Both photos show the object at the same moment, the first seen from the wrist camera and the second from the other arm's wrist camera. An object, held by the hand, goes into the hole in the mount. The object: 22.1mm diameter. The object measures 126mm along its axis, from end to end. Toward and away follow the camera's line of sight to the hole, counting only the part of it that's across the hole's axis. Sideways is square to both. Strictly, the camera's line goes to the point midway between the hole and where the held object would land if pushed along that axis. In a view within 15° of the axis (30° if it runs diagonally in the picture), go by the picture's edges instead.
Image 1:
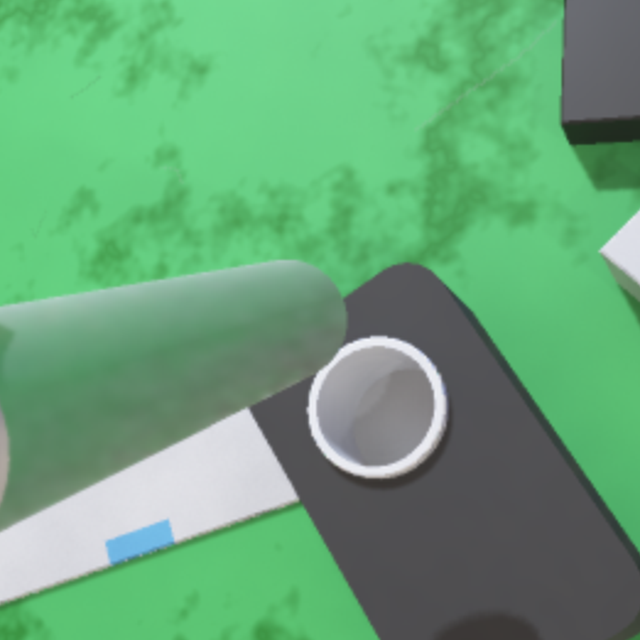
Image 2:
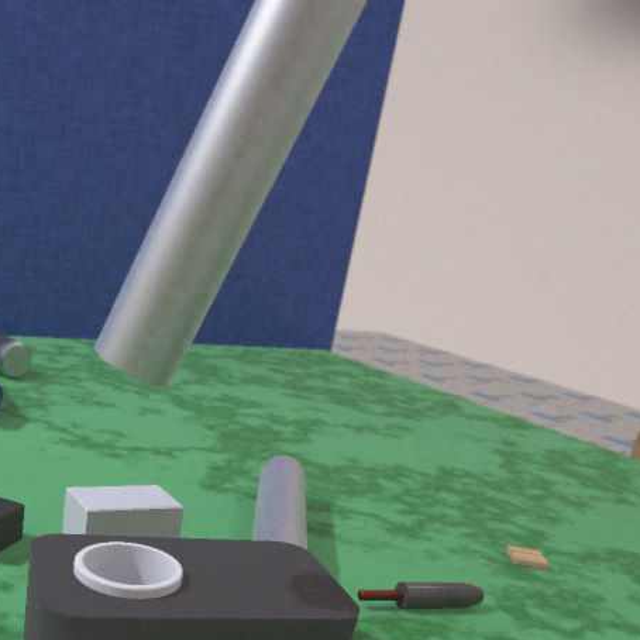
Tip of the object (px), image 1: (287, 319)
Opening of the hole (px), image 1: (374, 405)
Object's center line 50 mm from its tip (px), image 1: (192, 350)
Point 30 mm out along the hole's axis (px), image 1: (329, 380)
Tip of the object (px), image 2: (132, 365)
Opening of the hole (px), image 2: (129, 563)
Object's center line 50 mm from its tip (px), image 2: (222, 181)
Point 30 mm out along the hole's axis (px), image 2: (142, 464)
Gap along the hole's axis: 55.8 mm
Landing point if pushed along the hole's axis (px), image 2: (109, 556)
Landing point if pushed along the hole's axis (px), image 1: (378, 376)
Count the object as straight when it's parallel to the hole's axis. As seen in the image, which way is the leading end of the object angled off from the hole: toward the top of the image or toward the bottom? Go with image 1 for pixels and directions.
top
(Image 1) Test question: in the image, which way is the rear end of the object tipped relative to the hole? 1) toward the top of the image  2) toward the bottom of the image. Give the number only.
2
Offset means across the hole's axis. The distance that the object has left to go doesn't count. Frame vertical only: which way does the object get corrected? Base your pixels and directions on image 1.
Toward the bottom
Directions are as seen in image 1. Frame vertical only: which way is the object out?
Toward the top
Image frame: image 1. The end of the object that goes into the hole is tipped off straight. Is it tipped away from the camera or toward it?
away
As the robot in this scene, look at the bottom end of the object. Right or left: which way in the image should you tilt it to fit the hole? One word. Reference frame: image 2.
right
